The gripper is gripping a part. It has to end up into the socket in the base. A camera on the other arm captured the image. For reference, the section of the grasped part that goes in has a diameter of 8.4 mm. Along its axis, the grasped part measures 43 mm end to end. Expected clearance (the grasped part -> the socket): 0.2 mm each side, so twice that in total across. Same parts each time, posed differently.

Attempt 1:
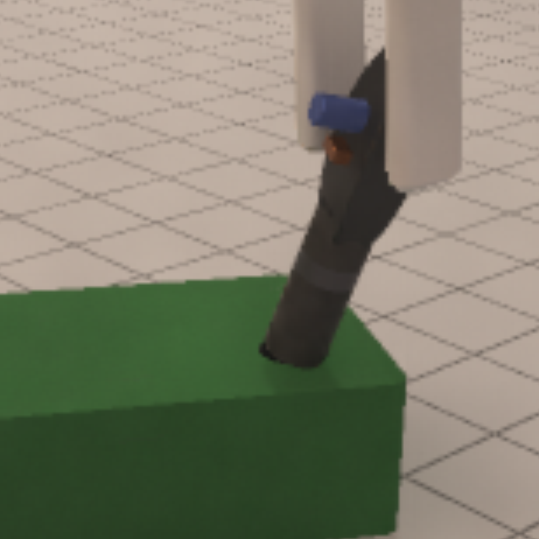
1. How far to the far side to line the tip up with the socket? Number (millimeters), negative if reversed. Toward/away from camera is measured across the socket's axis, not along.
+3.1
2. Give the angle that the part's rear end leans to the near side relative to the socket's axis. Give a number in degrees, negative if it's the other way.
+9
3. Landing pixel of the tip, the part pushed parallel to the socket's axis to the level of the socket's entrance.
(293, 359)
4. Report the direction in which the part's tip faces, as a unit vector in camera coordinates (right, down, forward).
[-0.31, 0.85, 0.43]
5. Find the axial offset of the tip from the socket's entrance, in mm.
1.4 mm

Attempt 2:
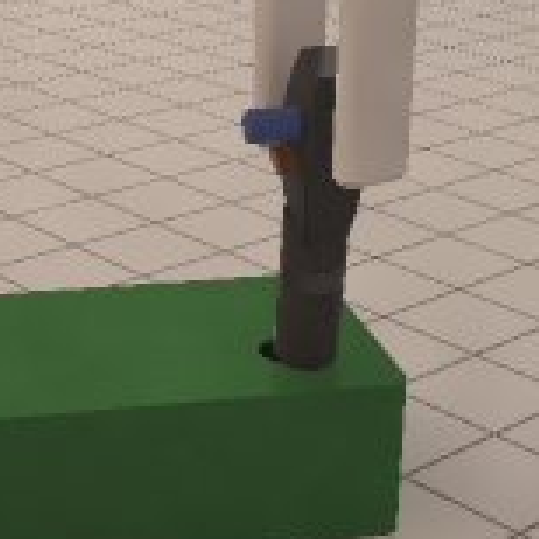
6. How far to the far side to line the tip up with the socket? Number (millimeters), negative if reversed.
+4.1
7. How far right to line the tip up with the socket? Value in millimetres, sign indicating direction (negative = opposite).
-1.6
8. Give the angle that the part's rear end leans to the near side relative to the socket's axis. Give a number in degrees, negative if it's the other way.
+14
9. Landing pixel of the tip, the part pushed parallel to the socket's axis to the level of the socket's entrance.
(305, 363)
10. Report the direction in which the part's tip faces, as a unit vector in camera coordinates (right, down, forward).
[-0.04, 0.86, 0.51]
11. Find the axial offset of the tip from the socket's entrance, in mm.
1.7 mm

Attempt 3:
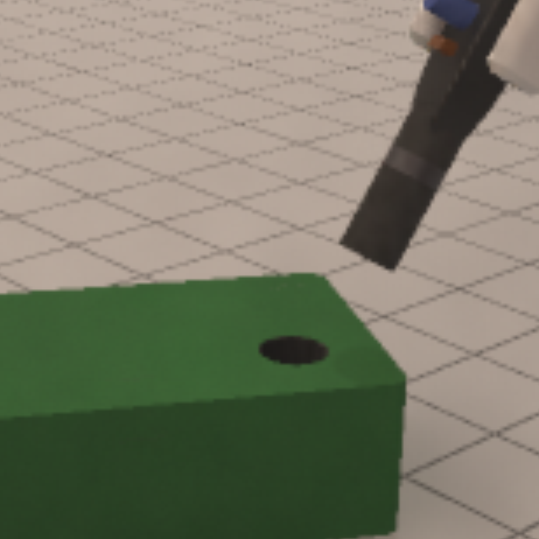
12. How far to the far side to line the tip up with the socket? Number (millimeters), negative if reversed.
-7.0
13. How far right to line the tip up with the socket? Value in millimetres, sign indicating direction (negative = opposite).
-9.1
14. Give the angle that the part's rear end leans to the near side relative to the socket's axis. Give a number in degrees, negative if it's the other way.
-19
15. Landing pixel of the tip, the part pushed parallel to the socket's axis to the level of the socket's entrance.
(361, 333)
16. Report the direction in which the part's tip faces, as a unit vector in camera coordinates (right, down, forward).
[-0.47, 0.88, 0.00]
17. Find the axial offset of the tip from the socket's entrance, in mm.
11.0 mm
